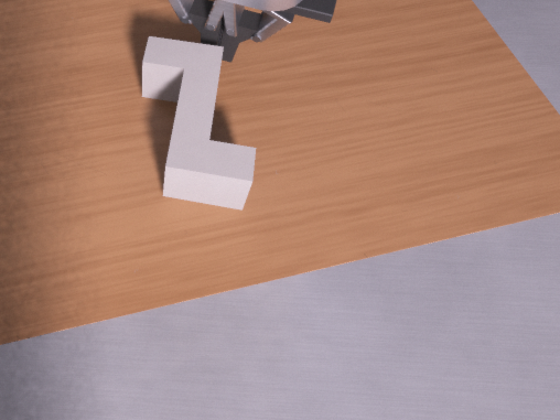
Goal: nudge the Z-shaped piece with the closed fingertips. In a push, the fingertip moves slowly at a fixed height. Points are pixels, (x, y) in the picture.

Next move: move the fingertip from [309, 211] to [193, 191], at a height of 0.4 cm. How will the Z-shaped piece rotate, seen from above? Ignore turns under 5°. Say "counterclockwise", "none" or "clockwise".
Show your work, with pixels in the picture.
In the picture, it goes mostly left.
The center of mass is at [193, 120]. Projected to the push's height, it's at [192, 131].
The push's line passes below the center of mass.
Pushing left, below the center of mass, turns it clockwise.
Answer: clockwise
